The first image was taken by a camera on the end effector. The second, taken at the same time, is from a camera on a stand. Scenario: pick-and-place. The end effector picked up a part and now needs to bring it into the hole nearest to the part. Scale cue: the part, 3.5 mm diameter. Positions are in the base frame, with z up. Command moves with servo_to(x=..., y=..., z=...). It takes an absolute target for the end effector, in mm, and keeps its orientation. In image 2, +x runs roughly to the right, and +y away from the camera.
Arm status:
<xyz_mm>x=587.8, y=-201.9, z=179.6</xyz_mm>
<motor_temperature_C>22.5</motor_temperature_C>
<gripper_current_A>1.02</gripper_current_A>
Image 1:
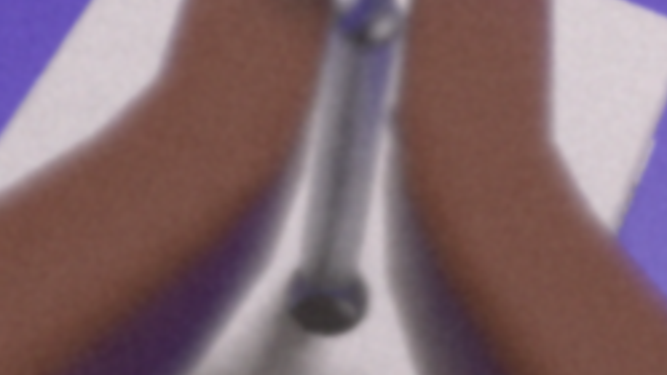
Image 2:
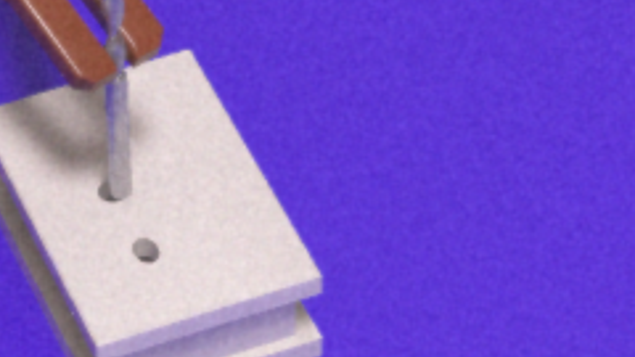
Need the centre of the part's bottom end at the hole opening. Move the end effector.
servo_to(x=586.7, y=-200.6, z=179.0)
